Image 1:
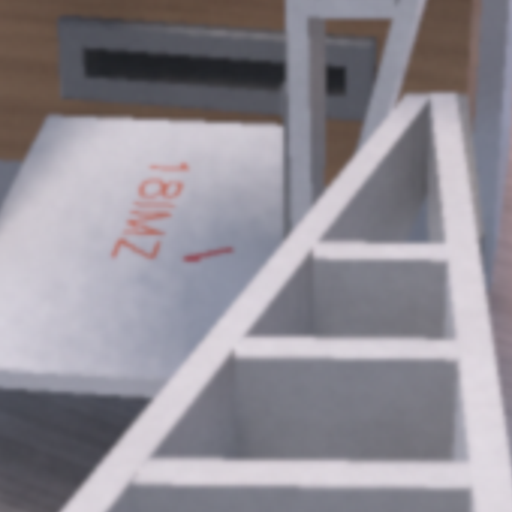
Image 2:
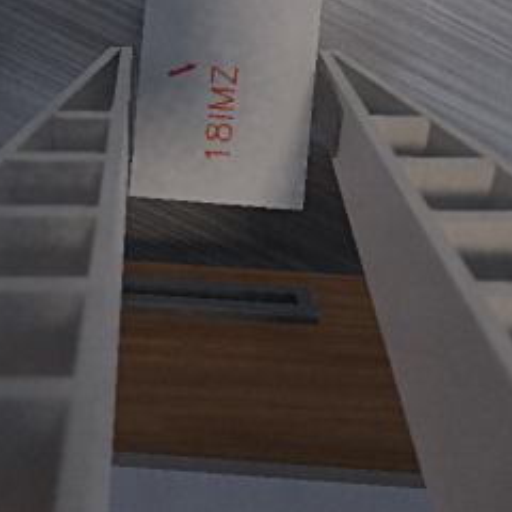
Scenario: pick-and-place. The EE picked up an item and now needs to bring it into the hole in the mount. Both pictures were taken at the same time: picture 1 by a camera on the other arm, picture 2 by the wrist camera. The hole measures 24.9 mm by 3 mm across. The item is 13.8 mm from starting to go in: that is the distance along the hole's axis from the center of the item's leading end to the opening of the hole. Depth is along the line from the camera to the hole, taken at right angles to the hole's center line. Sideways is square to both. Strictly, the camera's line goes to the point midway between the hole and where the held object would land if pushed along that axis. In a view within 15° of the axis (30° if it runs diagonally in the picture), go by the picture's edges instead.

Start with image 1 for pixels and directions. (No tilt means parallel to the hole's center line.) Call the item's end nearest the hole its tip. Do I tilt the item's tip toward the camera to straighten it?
No.

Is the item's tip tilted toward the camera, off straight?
Yes.

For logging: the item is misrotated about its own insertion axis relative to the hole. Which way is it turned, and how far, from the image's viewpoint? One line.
counterclockwise 3 degrees

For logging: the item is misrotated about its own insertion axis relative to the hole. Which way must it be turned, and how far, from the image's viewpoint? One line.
clockwise 3 degrees

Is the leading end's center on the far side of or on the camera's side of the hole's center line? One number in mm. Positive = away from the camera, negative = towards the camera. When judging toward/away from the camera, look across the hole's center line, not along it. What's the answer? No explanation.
0
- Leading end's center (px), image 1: [184, 130]
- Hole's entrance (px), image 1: [214, 72]
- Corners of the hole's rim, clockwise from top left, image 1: [82, 47], [347, 66], [346, 96], [83, 77]
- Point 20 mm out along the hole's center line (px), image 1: [166, 153]
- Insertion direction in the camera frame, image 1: [0.11, -0.40, 0.91]
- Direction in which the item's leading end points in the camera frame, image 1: [0.14, -0.60, 0.79]
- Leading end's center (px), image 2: [215, 202]
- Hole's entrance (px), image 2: [209, 293]
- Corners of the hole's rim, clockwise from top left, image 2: [123, 282], [296, 294], [298, 304], [121, 292]
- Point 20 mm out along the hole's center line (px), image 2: [219, 160]
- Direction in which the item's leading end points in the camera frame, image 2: [-0.09, 1.00, 0.02]
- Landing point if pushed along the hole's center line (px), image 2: [208, 292]
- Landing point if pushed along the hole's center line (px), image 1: [215, 75]

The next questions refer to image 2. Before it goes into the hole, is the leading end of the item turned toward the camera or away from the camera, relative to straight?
toward

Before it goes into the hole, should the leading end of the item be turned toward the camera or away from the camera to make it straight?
away
